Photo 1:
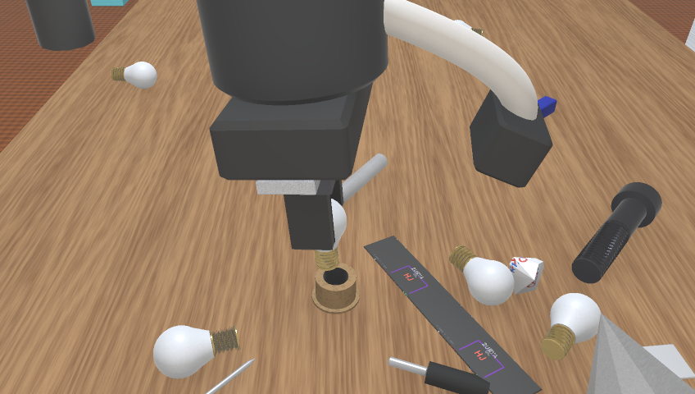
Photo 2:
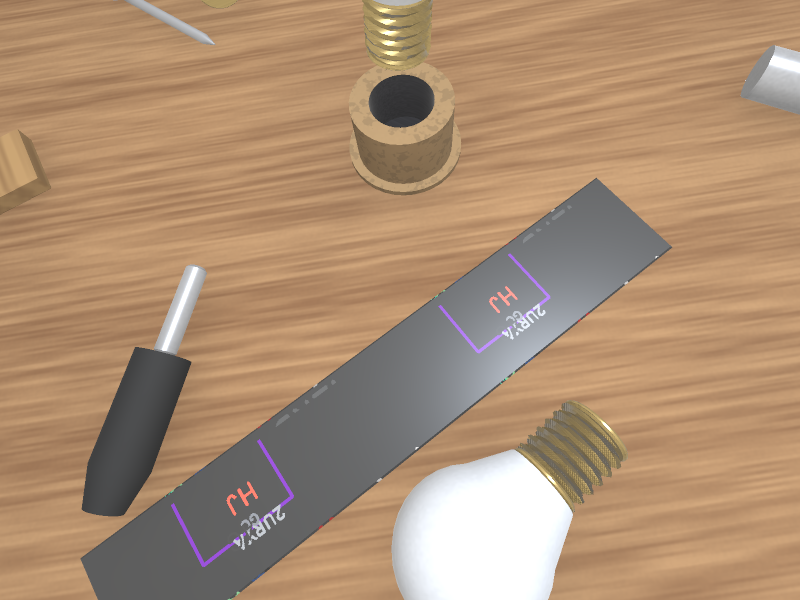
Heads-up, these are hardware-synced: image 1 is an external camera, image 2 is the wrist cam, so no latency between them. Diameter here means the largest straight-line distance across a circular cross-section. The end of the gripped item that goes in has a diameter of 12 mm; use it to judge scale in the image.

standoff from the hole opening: 0.008 m
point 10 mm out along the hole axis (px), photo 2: (398, 58)
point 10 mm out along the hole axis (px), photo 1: (335, 261)
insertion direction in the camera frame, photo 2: [0.06, 0.33, 0.94]
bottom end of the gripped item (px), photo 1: (327, 263)
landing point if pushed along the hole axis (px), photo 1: (327, 275)
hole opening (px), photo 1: (335, 276)
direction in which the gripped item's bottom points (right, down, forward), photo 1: [0.08, 0.85, 0.53]
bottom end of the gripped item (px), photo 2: (397, 50)
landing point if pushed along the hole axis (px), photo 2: (400, 84)
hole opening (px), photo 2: (401, 100)
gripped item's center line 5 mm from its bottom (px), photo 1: (326, 255)

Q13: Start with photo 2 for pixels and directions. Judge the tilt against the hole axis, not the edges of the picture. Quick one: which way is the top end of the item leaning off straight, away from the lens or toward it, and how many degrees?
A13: Away from the lens, 5.0°

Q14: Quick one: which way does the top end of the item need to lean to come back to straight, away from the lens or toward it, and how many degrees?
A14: Toward the lens, 5.0°
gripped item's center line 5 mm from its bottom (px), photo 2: (397, 23)
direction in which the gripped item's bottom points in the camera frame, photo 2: [0.00, 0.42, 0.91]

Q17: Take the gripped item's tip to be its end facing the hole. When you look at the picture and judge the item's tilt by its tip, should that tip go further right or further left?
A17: The tip should go further right.

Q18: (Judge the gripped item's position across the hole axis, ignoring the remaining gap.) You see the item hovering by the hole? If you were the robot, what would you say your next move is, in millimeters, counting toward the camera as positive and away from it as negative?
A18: +4 mm

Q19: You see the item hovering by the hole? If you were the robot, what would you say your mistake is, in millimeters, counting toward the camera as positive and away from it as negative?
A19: -4 mm
